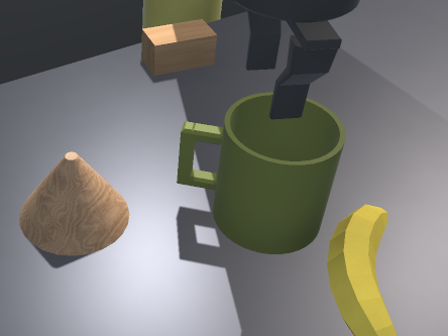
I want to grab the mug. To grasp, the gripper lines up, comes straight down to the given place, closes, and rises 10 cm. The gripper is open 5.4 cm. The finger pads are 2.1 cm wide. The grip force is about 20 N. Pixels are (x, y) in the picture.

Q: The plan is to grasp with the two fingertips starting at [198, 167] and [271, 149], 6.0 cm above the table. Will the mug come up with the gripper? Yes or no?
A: Yes
